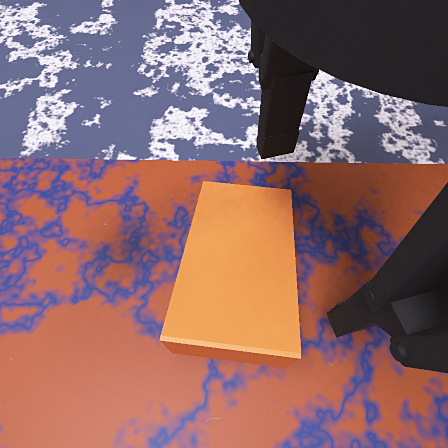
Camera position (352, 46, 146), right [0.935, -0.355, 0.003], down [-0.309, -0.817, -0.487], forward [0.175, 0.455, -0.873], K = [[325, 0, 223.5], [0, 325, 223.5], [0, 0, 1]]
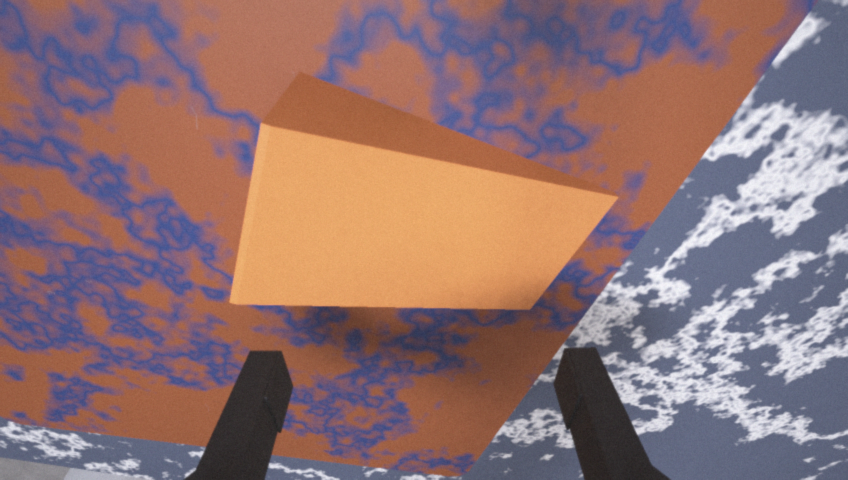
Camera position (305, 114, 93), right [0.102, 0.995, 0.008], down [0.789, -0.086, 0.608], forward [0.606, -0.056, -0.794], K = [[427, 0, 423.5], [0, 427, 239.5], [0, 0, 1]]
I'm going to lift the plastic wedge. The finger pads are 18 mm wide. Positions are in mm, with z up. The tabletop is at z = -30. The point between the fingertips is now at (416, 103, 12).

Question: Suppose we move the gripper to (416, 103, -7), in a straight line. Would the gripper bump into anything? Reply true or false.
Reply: false

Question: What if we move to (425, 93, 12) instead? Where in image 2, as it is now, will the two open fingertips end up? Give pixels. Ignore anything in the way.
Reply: (264, 386) and (524, 384)

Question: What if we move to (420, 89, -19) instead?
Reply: (275, 308) and (498, 306)
